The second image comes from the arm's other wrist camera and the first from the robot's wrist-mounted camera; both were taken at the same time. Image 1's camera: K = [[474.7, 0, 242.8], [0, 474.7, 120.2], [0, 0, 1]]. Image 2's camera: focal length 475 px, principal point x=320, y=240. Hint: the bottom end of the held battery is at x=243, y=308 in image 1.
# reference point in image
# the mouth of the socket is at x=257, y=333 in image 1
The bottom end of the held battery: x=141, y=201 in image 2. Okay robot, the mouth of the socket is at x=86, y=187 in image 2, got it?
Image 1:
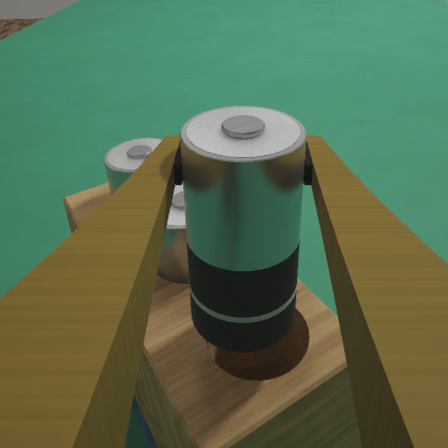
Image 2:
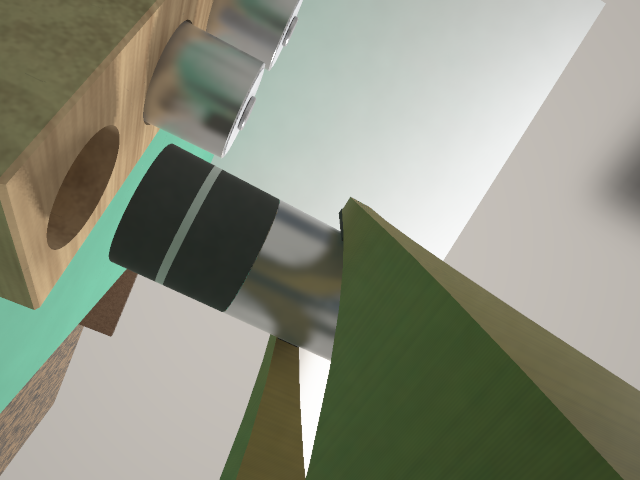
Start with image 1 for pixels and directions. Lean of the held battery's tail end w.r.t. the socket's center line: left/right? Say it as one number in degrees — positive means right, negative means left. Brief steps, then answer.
Tip at x=243, y=308
50 mm back along its center line: x=243, y=129
If it were straight, that would be at x=232, y=130
The difference has a component of 10.6 px right
At about 4.85 px/mm, that's 10.6 / 4.85 = 2.2 mm
Its tail end leans asin(2.2 / 50) = 3° that way, so its tip points left
Answer: 3

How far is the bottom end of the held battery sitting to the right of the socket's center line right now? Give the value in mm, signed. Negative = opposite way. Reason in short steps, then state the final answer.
Tip at x=243, y=308, socket at x=257, y=333
Gap along the axis ≈ 11.1 mm
Pushed straight in, it lands at x=245, y=340
Its miss has a component of 12.8 px left
Scale that way ≈ 3.81 px/mm
Offset = 12.8 / 3.81 = 3.4 mm
Answer: -3.4

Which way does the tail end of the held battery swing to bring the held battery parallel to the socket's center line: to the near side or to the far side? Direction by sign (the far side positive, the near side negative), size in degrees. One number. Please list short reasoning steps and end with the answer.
If it were straight, the held battery would be seen about 43° from end-on
It's seen about 44° from end-on
Its tail end leans 44 - 43 = 1° to the far side, so its tip points to the near side
Answer: -1

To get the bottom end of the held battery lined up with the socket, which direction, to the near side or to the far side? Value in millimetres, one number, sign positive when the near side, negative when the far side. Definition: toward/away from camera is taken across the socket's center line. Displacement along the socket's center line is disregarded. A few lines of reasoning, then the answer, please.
Image 1: tip at x=243, y=308, socket at x=257, y=333
Image 2: tip at x=141, y=201, socket at x=86, y=187
Let g be the gap along the axis, d the offset away from image 1's camera, and s the offset to the right in image 1
s ≈ -3.4 mm
In image 1 it looks 5.7 mm out along the axis: 0.65 g + 0.76 d + 0.01 s = 5.7
In image 2 it looks 9.8 mm out along the axis: 0.96 g + 0.23 d + 0.13 s = 9.8
Solving: g = 11.1 mm, d = -2.0 mm
Answer: -2.0
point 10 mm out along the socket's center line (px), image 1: x=256, y=305
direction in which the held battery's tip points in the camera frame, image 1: [0.00, 0.91, 0.42]
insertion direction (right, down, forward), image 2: [-0.89, -0.41, -0.18]
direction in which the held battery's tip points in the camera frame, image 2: [-0.87, -0.45, -0.21]
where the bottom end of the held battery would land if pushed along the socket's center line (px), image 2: x=86, y=176

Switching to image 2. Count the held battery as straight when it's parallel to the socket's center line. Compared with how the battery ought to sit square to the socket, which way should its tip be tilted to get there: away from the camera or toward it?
Away from the camera

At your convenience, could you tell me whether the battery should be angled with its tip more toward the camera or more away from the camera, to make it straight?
Away
